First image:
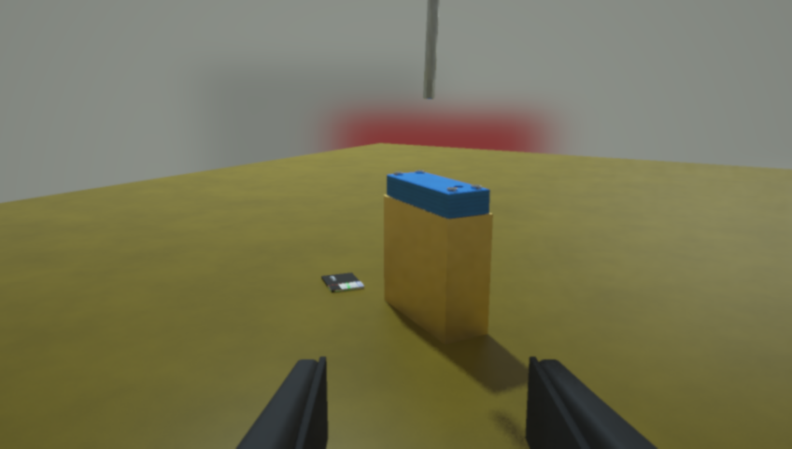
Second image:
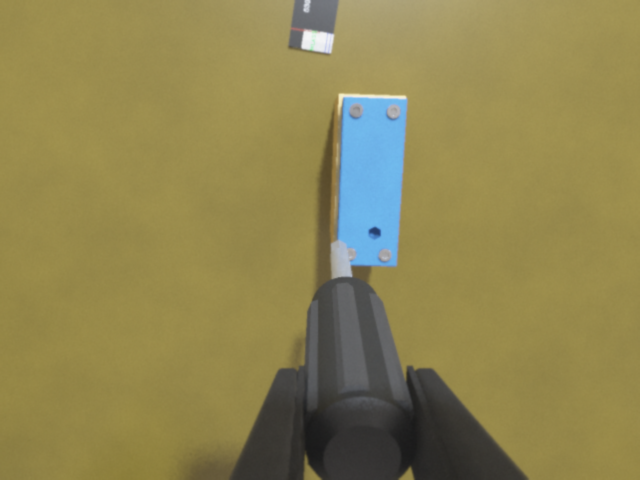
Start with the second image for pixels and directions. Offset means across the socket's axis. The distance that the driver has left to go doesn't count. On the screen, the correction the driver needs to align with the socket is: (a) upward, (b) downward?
(b) downward
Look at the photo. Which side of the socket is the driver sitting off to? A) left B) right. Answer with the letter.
A
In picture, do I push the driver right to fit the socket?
Yes
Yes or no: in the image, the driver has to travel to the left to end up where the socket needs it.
No
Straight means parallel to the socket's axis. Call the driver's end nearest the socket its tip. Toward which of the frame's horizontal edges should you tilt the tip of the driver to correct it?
Toward the bottom edge
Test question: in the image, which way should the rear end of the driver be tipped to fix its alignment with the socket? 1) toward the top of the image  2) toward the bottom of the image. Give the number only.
1
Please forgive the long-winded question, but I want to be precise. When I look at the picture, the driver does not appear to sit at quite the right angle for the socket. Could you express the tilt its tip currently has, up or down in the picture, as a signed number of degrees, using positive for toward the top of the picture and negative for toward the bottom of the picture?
+3.8°
